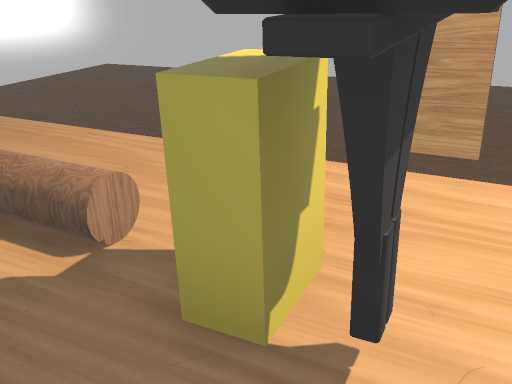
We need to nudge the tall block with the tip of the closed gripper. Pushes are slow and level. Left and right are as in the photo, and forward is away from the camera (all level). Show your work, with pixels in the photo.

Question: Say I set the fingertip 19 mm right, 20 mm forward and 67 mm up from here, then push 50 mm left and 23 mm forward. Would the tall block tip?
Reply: Center of mass: (254, 186)
Path: (433, 94) to (266, 85)
The push is 82 mm up, and the edge of the base is 17 mm past the center of mass.
Tipping takes table friction over about 0.2, and most tables have more.
Answer: Yes
